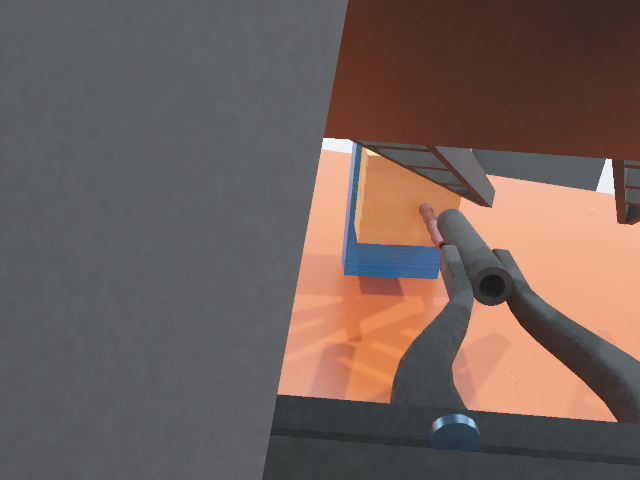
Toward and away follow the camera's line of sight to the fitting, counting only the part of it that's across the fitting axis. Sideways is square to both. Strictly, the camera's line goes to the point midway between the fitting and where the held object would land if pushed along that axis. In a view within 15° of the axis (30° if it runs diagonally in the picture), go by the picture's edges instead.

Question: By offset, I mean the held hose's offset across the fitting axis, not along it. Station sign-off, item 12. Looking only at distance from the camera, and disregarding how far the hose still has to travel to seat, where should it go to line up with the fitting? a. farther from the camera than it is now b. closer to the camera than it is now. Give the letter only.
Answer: a
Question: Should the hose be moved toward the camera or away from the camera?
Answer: away from the camera
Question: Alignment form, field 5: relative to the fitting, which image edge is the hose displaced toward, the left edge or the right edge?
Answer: Right edge
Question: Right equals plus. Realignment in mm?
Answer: -4.6 mm
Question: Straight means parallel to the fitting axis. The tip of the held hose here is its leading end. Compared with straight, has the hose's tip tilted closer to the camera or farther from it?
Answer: Farther from the camera.
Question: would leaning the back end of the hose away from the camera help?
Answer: yes
